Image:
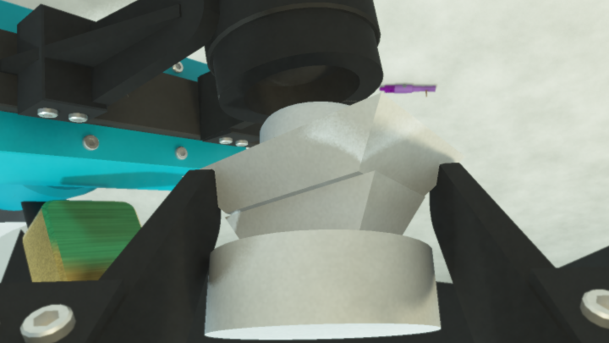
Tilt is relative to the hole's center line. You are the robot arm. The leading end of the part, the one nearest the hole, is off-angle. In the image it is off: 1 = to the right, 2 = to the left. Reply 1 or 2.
1

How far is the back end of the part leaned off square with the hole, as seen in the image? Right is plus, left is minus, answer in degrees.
-9°

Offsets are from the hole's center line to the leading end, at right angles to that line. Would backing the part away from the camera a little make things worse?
No

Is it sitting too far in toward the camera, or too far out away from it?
Too far in toward the camera

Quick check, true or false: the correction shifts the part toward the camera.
False

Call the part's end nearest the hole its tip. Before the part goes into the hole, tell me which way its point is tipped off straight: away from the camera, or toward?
Away

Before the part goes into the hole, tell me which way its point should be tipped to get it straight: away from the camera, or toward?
Toward

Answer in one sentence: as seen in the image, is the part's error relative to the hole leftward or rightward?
Its error is rightward.
